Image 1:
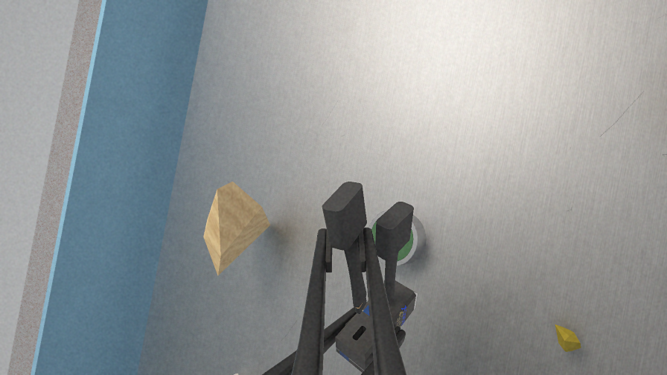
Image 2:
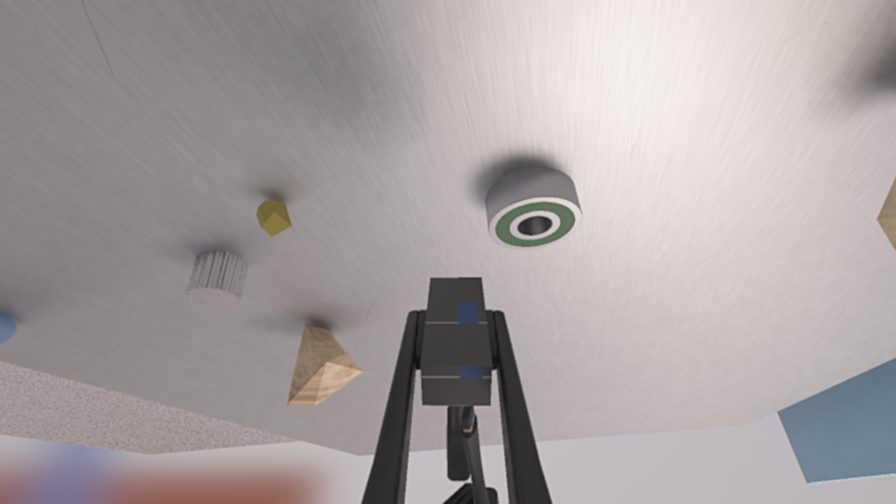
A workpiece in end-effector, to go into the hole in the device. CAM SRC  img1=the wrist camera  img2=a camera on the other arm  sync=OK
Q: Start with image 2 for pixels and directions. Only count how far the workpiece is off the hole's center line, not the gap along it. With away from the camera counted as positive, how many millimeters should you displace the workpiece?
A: -5 mm

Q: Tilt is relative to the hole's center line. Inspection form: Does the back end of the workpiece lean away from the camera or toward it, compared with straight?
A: The back end leans 2° toward the camera.

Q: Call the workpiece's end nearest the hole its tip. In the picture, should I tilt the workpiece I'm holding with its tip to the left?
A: No

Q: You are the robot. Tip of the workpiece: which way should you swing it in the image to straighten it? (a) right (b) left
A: a

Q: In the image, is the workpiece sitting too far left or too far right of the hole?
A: Right

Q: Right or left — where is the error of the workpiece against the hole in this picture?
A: Right

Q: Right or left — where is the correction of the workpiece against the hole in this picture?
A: Left
